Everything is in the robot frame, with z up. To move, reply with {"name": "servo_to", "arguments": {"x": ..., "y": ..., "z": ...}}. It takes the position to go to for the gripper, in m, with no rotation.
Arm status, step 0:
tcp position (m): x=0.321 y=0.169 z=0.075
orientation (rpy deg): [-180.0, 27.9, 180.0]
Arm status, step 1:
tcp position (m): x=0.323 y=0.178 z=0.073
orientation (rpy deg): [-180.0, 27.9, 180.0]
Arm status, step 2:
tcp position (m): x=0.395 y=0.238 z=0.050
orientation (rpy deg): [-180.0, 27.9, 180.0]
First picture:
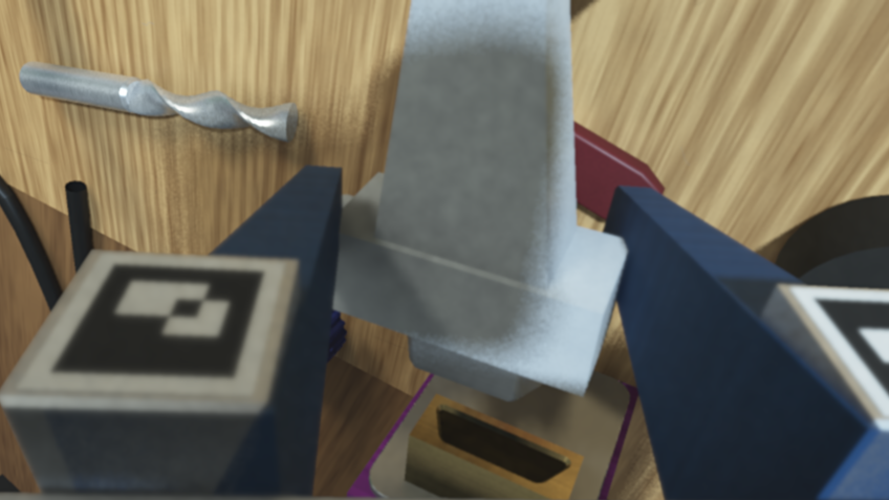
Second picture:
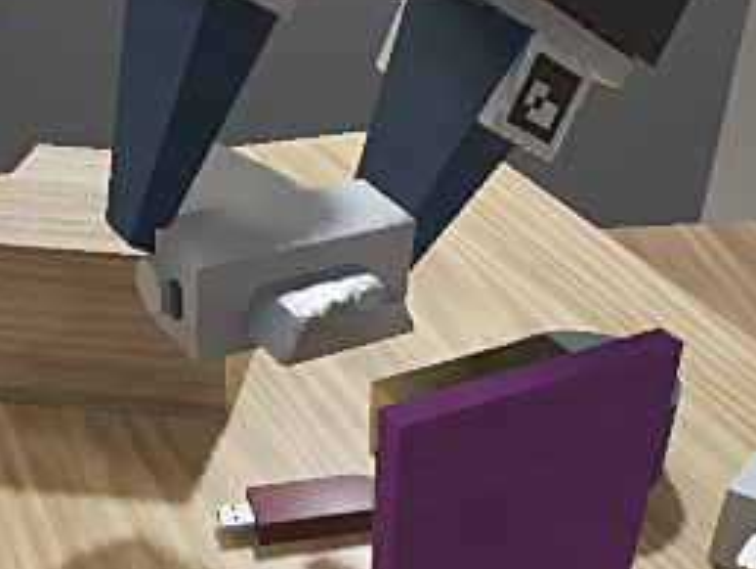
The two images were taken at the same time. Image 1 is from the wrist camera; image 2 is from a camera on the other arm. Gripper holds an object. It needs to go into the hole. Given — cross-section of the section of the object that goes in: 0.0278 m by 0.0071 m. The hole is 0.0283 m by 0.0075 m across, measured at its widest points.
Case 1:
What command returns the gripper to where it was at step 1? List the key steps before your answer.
Now at x=0.395 y=0.238 z=0.050
Move by x=-0.072 y=-0.060 z=0.023
x: 0.395 - 0.072 = 0.323
y: 0.238 - 0.060 = 0.178
z: 0.050 + 0.023 = 0.073
Answer: {"name": "servo_to", "arguments": {"x": 0.323, "y": 0.178, "z": 0.073}}
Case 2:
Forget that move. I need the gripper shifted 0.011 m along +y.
{"name": "servo_to", "arguments": {"x": 0.395, "y": 0.249, "z": 0.050}}
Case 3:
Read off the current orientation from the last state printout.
[-180.0, 27.9, 180.0]
